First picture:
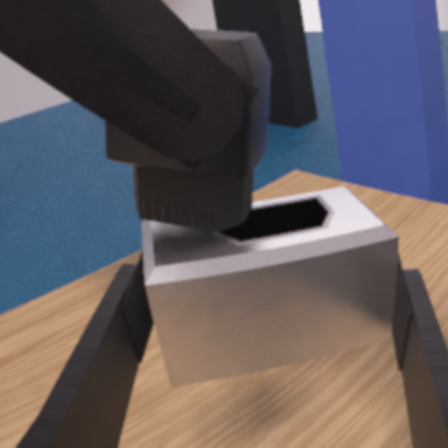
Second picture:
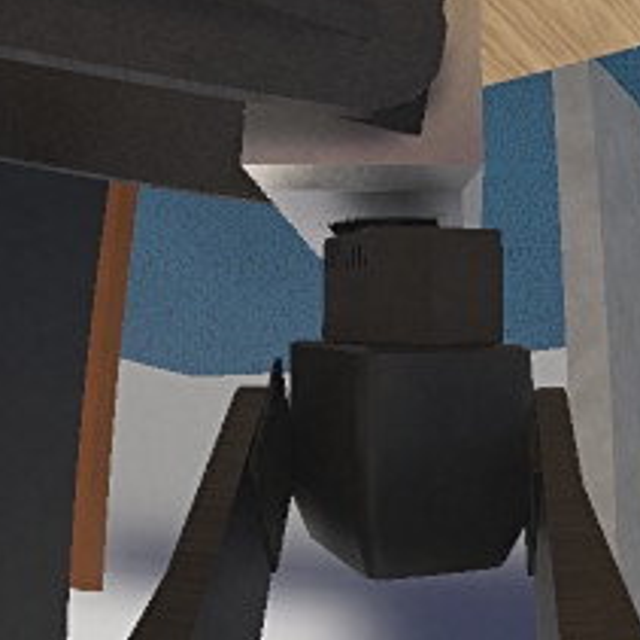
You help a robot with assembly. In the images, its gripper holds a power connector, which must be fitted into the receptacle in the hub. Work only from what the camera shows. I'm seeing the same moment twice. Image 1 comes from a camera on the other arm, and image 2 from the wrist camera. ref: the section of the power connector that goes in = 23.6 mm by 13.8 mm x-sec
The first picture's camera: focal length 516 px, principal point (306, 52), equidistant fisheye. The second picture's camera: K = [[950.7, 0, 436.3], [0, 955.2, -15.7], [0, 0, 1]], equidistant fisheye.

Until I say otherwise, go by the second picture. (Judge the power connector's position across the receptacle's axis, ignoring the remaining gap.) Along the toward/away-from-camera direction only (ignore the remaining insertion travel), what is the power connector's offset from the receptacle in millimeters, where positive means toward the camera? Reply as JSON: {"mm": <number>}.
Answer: {"mm": 17.1}

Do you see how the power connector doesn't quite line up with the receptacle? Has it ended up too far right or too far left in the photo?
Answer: It's ended up too far right.

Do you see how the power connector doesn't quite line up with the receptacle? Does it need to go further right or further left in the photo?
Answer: It needs to go further left.

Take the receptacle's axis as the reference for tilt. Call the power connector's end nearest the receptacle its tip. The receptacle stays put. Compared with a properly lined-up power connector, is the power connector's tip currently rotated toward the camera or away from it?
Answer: The tip is rotated 6° toward the camera.
